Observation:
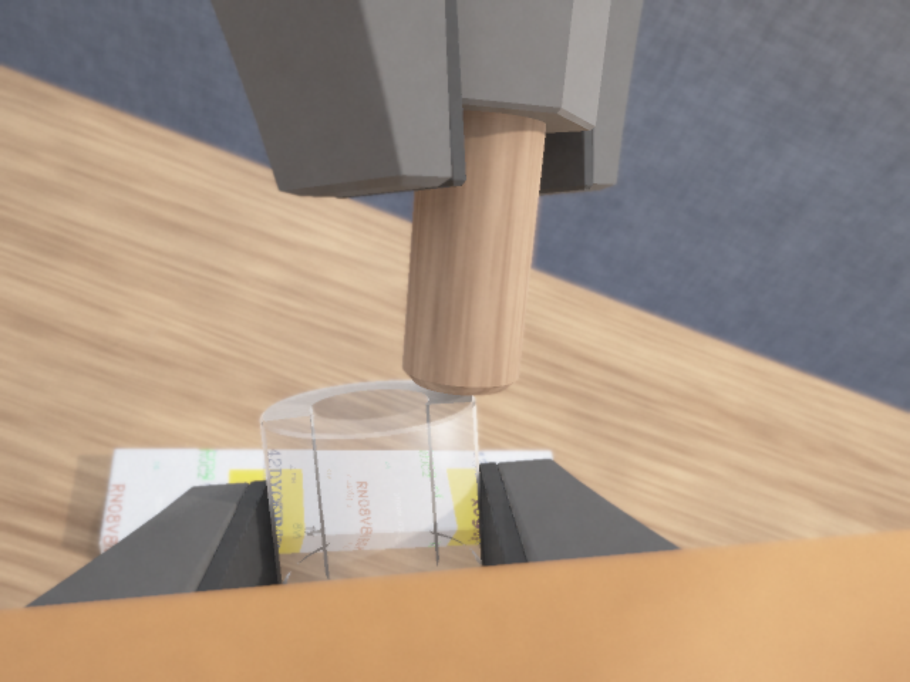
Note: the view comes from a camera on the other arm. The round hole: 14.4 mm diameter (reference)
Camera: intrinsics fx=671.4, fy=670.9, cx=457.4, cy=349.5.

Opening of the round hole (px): (369, 403)
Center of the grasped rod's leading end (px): (459, 382)
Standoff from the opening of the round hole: 1.9 mm
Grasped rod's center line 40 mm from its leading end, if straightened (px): (439, 31)
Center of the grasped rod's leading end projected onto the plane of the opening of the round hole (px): (460, 397)
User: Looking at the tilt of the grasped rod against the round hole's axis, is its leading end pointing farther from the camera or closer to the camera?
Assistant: Farther
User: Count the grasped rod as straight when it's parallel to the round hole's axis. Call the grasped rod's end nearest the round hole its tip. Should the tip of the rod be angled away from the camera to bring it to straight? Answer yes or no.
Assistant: no
